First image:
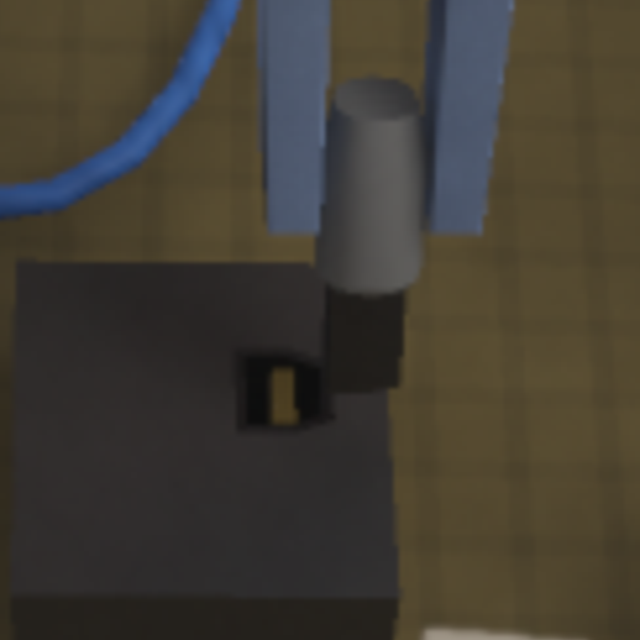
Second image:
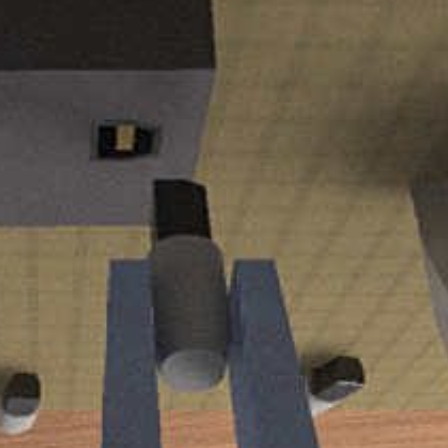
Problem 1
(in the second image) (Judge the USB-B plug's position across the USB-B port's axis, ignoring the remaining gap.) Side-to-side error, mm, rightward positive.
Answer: 6.8 mm

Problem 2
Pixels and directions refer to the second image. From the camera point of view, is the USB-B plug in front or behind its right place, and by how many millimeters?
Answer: Behind, 3.9 mm

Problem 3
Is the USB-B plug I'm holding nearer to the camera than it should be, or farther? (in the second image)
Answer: It's farther than it should be.

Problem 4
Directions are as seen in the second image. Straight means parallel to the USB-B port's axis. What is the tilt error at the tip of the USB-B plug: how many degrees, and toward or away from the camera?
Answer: 19° away from the camera

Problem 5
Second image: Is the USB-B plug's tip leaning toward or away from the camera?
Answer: It's leaning away from the camera.

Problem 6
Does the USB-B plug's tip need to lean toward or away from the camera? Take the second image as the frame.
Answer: It needs to lean toward the camera.
